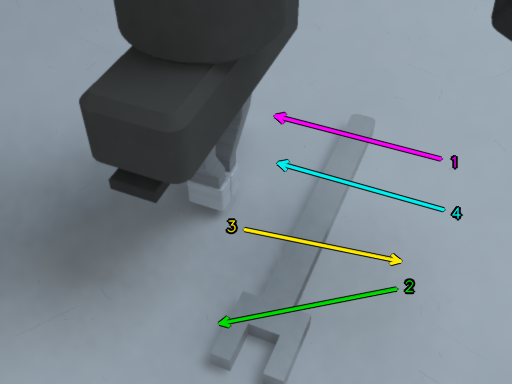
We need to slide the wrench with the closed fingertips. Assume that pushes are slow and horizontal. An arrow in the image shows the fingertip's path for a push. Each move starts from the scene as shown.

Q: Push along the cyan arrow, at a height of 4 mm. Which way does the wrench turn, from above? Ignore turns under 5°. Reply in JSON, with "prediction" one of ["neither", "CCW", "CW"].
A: {"prediction": "CCW"}

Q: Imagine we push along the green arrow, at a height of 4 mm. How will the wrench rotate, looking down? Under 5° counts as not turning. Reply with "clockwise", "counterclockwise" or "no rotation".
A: clockwise
